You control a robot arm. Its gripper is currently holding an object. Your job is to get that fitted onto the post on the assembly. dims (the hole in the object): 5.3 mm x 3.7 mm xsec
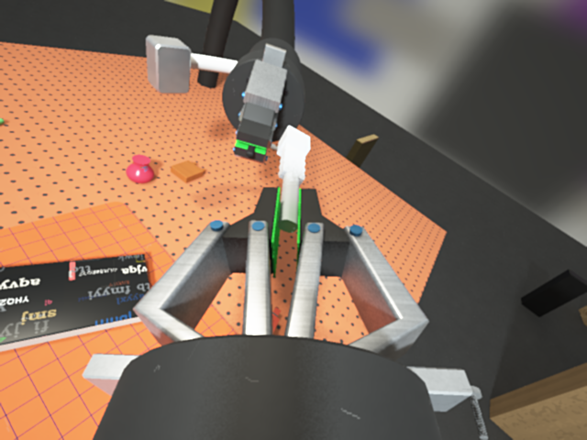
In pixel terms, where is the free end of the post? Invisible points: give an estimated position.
(249, 155)
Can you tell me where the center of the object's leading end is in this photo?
(294, 140)
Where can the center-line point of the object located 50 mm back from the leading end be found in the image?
(290, 187)
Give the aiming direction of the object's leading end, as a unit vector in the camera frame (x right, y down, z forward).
[0.04, -0.68, 0.73]
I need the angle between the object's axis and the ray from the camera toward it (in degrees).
27°
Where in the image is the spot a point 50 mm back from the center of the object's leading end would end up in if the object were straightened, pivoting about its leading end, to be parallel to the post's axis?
(290, 187)
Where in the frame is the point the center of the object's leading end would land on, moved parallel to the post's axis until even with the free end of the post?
(294, 138)
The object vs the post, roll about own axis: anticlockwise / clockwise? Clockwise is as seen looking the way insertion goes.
Clockwise
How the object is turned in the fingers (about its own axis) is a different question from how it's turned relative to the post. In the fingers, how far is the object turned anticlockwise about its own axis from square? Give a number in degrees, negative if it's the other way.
-29
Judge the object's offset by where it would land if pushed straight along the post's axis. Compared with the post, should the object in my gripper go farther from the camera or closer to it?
It should go farther from the camera.
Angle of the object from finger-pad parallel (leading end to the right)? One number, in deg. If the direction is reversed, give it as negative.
0
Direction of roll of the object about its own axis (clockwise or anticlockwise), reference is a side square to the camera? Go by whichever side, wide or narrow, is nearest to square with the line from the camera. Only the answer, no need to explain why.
Clockwise
